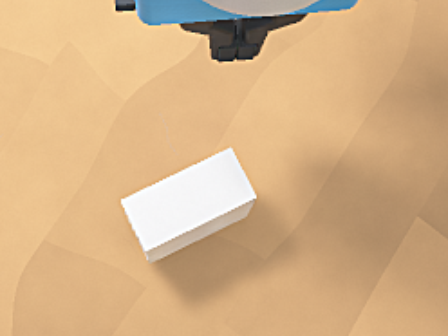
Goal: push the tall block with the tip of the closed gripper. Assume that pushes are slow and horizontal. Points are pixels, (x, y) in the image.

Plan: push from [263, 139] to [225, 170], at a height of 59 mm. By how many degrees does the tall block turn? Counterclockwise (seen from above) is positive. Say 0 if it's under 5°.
0
